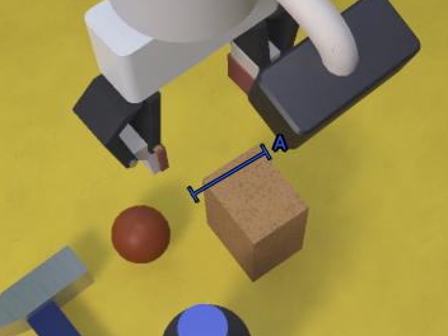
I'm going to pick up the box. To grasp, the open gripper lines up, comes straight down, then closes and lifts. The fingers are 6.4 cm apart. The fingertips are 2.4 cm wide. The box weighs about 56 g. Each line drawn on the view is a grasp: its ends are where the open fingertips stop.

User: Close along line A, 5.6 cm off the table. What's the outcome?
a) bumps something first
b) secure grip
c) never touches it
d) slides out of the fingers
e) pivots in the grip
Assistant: b
